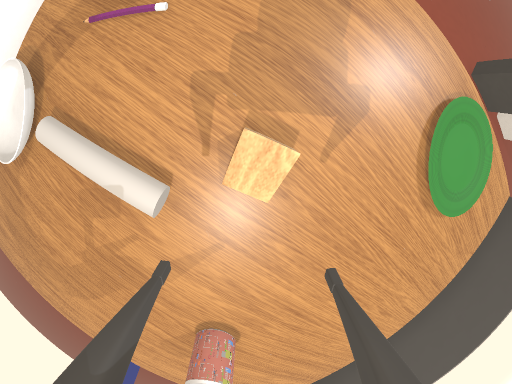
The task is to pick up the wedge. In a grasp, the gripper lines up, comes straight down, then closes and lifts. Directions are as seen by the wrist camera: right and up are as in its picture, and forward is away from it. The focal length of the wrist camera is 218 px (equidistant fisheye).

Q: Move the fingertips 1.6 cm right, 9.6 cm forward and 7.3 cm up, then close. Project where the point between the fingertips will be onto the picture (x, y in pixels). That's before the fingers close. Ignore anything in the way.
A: [265, 173]

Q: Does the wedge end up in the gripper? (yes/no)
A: yes

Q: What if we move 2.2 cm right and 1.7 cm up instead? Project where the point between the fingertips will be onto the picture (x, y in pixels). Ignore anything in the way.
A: [282, 247]

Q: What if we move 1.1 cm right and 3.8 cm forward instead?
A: [263, 256]

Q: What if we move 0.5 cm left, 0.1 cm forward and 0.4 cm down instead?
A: [241, 276]

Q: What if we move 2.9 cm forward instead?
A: [249, 259]
